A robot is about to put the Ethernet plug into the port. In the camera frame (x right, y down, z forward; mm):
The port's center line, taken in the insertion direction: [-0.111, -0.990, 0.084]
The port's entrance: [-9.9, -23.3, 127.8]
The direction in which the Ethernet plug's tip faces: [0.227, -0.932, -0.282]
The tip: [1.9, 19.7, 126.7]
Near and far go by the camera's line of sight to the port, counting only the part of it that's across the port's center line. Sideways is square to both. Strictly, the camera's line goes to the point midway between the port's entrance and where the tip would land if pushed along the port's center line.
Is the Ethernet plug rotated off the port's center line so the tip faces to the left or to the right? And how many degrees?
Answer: 19 degrees right
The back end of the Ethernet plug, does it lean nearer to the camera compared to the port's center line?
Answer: No
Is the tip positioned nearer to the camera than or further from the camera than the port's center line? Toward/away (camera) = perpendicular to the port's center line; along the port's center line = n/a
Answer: Further
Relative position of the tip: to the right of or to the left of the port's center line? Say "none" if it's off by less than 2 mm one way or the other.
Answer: Right
